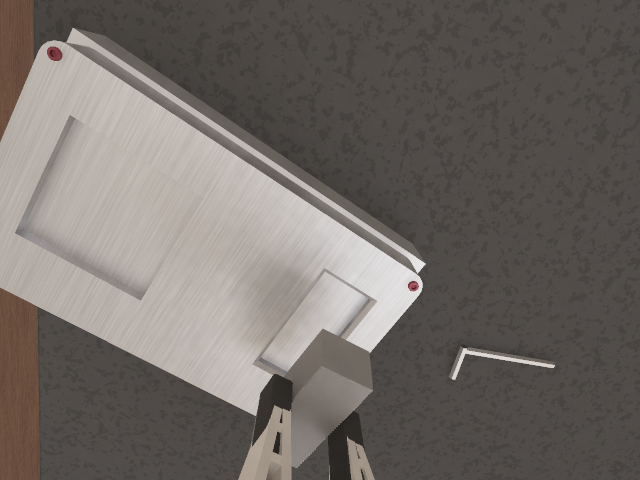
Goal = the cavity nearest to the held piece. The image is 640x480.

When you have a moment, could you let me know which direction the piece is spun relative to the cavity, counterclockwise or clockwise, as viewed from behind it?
Counterclockwise
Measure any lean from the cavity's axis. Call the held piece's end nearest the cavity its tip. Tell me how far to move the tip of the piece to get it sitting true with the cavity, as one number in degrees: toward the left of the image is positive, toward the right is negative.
3.1°
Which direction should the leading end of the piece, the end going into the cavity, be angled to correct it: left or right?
left
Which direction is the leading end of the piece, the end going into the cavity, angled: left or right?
right
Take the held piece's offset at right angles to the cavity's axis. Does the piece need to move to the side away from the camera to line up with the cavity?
No
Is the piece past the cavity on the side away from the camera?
Yes
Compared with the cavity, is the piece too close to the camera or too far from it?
Too far
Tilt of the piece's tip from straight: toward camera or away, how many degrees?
Toward, 8.5°
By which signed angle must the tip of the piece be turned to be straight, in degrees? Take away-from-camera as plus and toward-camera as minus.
+8.5°
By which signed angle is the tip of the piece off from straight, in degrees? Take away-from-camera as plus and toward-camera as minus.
-8.5°
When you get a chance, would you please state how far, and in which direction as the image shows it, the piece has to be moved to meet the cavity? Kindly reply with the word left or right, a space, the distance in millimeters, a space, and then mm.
right 1.4 mm
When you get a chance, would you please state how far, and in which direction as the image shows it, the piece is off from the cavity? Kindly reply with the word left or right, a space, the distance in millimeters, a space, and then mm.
left 1.4 mm
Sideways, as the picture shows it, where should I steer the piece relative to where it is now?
Further right
